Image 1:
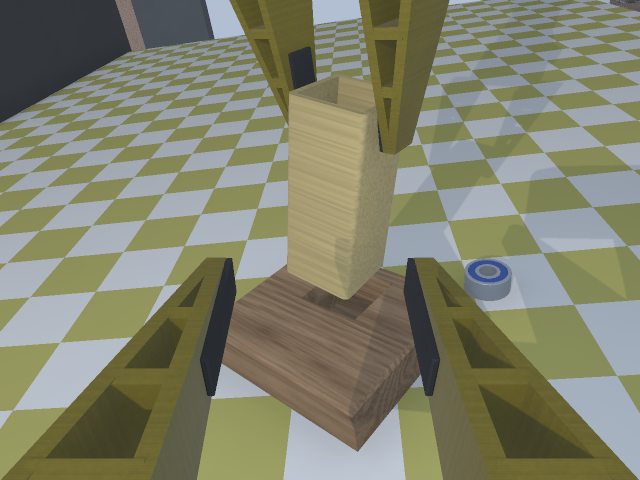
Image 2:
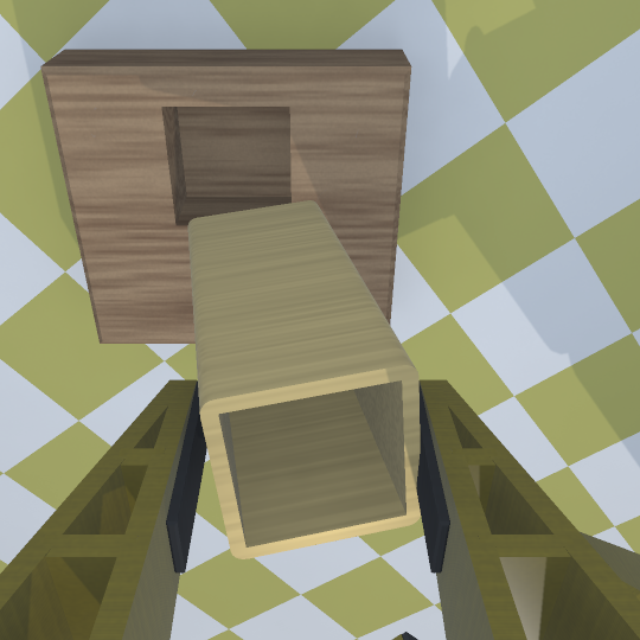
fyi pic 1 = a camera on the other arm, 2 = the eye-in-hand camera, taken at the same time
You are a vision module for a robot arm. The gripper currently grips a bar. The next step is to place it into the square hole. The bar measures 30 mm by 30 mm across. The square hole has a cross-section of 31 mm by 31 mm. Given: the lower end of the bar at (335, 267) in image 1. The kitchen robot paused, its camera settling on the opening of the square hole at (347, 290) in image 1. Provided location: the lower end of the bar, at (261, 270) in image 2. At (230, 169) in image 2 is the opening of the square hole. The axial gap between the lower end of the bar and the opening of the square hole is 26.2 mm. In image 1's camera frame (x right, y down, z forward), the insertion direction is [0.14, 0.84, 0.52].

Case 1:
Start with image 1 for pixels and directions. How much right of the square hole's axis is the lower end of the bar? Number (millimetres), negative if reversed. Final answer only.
-4
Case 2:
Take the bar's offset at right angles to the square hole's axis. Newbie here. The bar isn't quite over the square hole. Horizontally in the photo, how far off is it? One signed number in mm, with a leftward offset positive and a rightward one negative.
+4 mm
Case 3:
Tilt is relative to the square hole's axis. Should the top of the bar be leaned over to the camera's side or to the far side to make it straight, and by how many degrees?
To the far side, 3 degrees.
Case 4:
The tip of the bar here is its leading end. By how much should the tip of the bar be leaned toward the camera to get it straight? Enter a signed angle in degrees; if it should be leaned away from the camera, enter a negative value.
3°
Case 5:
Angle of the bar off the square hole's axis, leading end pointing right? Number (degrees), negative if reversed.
-11
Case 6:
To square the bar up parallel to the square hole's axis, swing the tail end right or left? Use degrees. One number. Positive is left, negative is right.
11
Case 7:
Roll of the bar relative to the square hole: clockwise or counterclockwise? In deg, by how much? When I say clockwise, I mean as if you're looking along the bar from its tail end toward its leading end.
5 degrees counterclockwise
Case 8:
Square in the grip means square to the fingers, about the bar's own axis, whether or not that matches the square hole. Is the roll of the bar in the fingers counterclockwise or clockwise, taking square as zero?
counterclockwise
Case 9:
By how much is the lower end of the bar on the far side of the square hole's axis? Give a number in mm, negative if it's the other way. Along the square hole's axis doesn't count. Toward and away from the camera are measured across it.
-17
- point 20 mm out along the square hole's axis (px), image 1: (342, 255)
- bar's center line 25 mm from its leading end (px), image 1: (339, 215)
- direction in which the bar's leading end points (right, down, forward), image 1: [-0.05, 0.82, 0.57]
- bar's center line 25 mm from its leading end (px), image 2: (275, 318)
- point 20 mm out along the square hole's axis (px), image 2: (221, 199)
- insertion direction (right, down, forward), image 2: [0.00, -0.58, 0.82]
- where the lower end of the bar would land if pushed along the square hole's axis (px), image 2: (267, 223)
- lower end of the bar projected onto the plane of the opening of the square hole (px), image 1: (342, 314)
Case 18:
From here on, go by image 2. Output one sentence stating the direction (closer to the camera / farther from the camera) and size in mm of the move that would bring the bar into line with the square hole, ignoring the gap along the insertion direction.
Move it 13 mm closer to the camera.
